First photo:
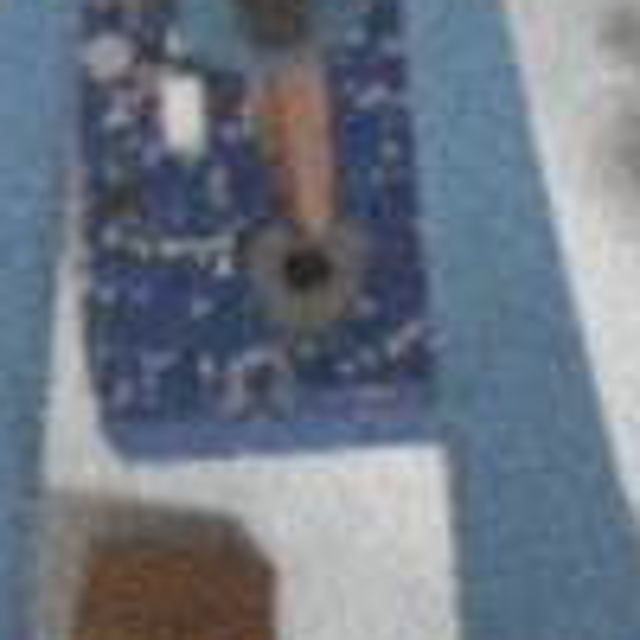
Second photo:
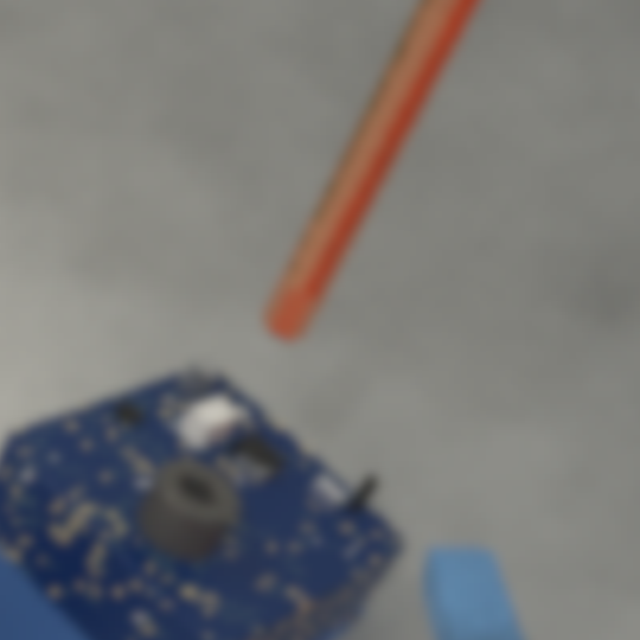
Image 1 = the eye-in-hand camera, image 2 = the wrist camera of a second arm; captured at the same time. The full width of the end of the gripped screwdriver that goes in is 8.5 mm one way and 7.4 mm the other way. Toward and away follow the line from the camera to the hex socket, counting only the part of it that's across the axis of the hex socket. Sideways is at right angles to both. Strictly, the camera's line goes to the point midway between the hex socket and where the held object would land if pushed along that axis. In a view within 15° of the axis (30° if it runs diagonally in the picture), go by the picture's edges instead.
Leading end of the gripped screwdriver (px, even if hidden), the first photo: [306, 211]
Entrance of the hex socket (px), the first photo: [305, 266]
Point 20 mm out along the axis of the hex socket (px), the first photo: [305, 228]
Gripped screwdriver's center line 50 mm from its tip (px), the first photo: [282, 68]
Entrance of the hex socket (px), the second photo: [200, 488]
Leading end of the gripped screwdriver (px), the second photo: [281, 330]
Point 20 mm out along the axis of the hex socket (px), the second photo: [244, 411]
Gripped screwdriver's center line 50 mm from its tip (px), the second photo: [414, 70]
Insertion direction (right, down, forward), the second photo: [-0.38, 0.68, 0.63]
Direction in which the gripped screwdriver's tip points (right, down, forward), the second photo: [-0.35, 0.71, 0.61]
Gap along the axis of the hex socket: 40 mm
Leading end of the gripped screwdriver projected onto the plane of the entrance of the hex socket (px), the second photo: [188, 493]
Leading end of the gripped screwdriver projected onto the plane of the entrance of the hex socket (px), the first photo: [307, 290]

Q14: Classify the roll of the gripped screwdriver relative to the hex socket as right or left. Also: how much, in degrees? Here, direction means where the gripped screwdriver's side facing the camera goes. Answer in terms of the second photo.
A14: Hard to tell from this view: probably between 13.0 deg left and 16.0 deg right. I'd look again from closer, or from another side.

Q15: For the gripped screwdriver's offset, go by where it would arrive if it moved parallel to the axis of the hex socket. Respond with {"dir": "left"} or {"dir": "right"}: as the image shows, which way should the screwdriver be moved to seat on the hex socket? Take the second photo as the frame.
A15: {"dir": "right"}

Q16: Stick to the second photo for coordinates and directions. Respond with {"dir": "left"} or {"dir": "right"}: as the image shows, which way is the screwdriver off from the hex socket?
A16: {"dir": "left"}

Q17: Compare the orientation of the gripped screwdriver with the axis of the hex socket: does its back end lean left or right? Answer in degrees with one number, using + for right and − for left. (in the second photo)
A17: -2.4

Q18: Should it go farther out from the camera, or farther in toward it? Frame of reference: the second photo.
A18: Farther out from the camera, 4 mm.

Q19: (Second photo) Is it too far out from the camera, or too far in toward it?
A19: Too far in toward the camera, 4 mm.

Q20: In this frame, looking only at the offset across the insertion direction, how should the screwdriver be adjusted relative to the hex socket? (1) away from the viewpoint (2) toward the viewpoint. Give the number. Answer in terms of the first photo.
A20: 1

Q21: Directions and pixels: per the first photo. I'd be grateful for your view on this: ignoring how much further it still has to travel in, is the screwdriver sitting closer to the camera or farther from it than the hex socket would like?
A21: closer
